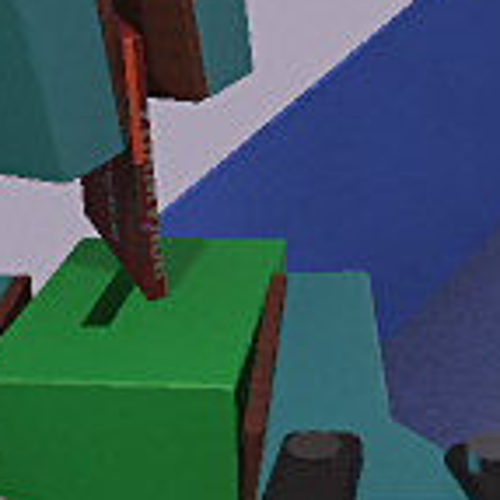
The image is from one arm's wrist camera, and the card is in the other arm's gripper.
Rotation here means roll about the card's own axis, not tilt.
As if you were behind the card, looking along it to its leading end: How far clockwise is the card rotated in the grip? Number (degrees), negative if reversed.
+32
